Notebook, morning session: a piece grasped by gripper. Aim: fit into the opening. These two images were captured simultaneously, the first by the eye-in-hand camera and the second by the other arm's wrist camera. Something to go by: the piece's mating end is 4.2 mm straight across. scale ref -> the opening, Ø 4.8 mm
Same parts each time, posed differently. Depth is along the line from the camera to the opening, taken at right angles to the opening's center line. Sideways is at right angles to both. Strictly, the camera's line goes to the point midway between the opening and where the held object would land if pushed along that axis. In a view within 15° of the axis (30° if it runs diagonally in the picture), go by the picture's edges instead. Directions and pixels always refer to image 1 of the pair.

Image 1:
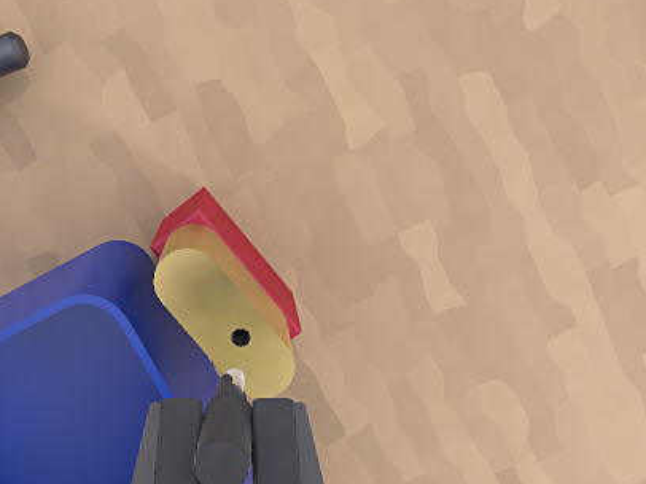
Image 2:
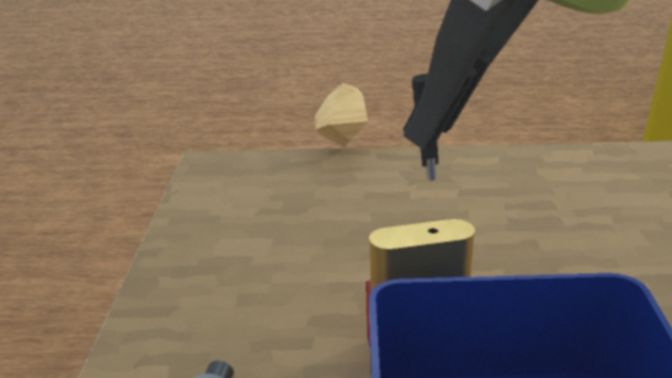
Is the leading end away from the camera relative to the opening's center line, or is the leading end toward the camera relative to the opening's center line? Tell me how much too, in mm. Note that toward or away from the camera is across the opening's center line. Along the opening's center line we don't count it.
1.1 mm toward
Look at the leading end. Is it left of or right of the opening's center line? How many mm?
1.4 mm left
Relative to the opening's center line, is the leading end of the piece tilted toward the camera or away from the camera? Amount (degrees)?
6 degrees away
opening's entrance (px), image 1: (240, 337)
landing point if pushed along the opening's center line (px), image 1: (235, 333)
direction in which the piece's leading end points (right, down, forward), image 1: [0.06, -0.08, 0.99]

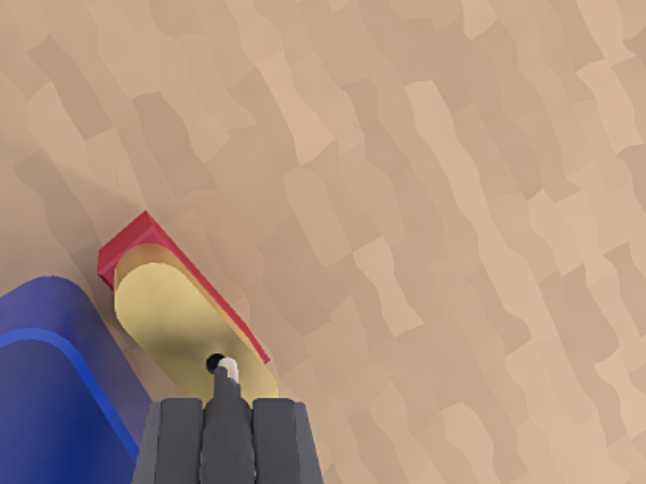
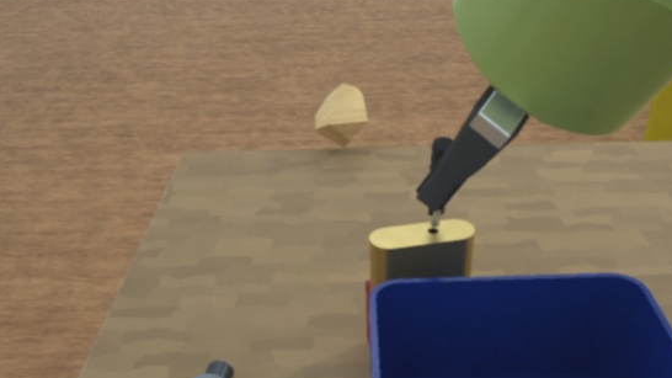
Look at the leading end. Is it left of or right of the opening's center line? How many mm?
1.9 mm right
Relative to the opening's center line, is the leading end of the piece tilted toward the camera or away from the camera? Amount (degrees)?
3 degrees toward
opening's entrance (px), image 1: (216, 364)
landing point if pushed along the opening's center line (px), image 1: (225, 362)
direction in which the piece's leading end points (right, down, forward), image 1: [0.00, -0.20, 0.98]

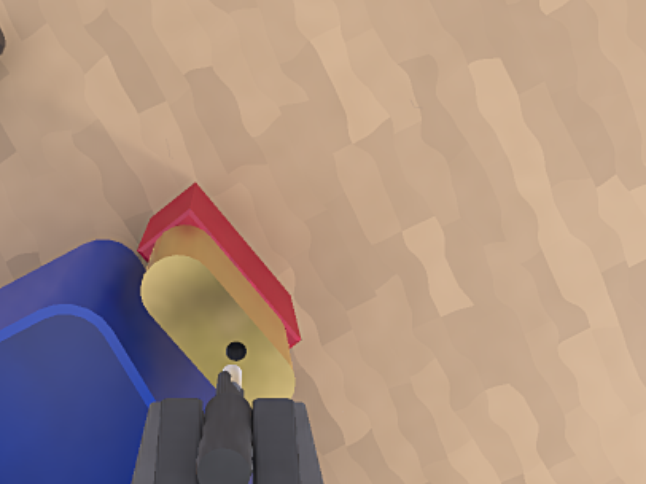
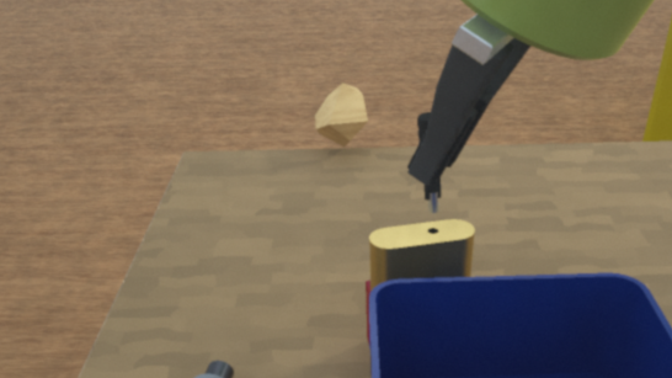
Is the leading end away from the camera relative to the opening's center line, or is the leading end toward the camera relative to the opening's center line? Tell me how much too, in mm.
0.3 mm away
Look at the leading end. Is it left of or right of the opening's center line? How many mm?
1.0 mm left
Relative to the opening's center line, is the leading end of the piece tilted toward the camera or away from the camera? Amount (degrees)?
4 degrees away
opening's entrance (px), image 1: (236, 351)
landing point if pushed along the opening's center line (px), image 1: (231, 352)
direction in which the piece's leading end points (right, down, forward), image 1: [0.04, -0.13, 0.99]
